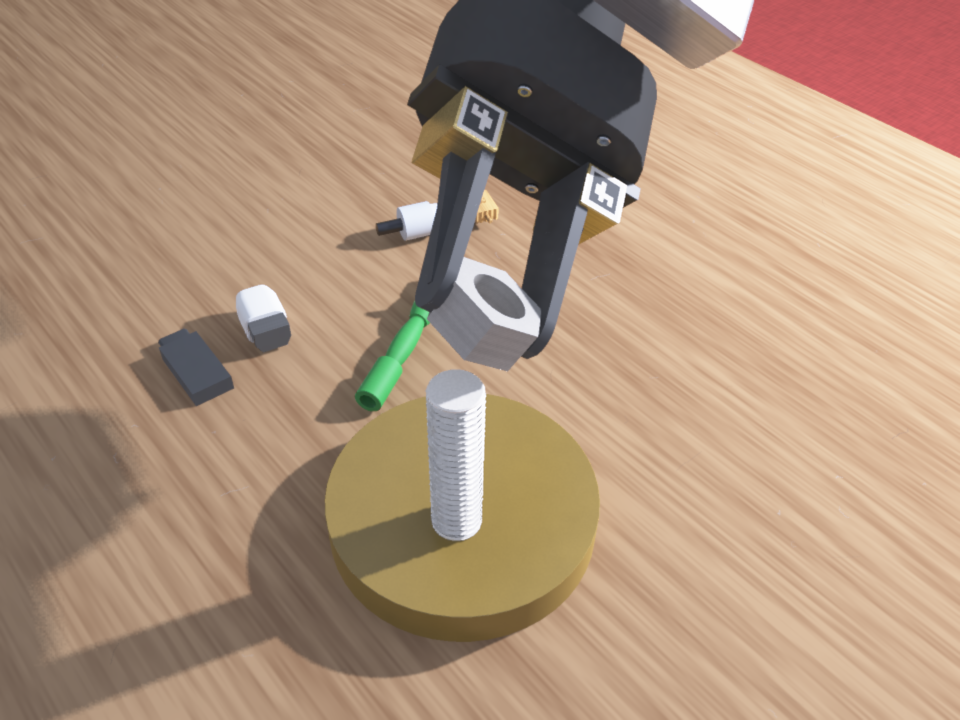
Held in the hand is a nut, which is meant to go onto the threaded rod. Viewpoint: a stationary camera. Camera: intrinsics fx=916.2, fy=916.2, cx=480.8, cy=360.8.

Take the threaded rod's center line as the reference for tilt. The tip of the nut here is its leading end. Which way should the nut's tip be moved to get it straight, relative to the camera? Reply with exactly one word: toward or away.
away
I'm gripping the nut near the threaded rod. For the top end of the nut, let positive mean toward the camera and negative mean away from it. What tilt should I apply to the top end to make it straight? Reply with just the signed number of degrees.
9
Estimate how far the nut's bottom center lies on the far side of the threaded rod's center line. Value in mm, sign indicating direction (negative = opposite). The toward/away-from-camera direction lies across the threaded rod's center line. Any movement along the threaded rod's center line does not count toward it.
16
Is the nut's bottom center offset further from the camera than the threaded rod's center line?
Yes
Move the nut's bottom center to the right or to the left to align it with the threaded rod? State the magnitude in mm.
Left, 5 mm
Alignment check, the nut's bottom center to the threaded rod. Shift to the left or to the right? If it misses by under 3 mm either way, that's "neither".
Left
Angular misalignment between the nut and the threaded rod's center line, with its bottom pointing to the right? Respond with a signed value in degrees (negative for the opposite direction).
-33
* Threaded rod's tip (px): [455, 389]
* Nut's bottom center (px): [470, 332]
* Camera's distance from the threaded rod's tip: 30.2 cm
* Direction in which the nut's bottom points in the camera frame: [-0.56, 0.67, 0.48]
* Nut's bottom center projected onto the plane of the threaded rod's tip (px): [470, 354]
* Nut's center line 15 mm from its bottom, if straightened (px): [471, 298]
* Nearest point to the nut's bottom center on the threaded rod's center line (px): [455, 367]
